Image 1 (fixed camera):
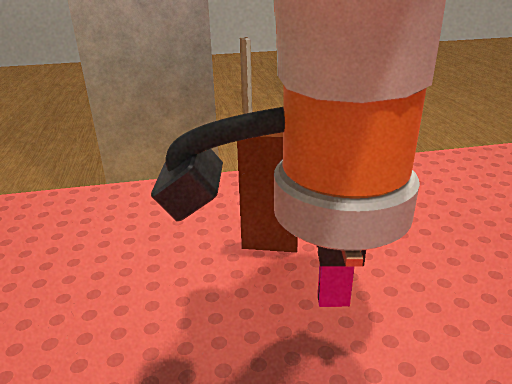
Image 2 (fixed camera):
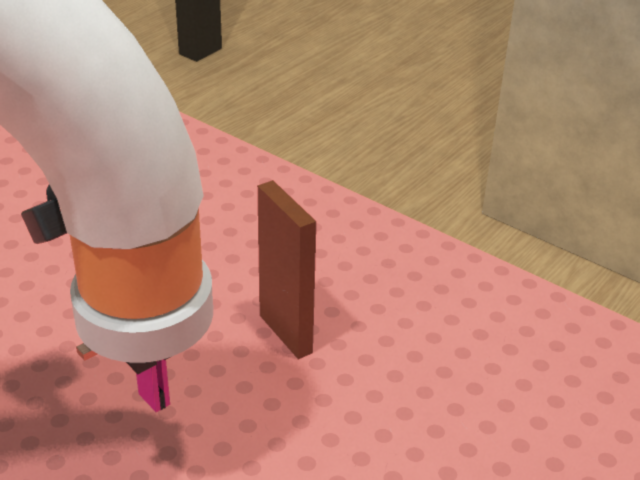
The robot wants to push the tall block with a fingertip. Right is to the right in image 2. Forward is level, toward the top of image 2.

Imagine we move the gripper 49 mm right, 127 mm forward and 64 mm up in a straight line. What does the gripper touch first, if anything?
Nothing
